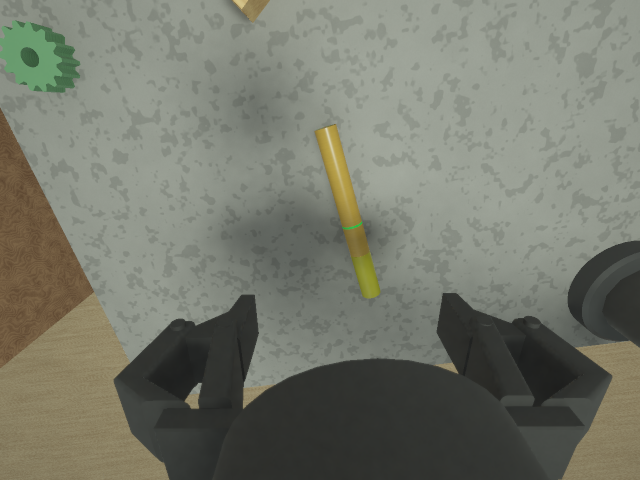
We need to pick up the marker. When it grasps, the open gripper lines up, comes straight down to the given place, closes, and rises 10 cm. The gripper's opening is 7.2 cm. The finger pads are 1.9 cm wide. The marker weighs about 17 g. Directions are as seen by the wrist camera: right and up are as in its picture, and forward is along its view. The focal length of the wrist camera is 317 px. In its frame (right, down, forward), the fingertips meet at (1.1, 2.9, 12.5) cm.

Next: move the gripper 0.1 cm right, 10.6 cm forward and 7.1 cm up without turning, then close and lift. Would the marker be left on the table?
Yes.

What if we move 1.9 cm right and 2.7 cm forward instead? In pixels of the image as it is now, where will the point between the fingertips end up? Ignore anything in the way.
(381, 301)

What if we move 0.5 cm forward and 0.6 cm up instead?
(346, 296)

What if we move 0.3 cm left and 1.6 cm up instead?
(341, 272)

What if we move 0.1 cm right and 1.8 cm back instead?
(357, 326)

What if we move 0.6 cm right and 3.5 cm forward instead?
(353, 298)

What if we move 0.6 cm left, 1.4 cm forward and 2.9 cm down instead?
(332, 372)

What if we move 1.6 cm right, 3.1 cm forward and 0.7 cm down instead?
(374, 313)

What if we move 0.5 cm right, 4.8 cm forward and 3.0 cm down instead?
(349, 348)
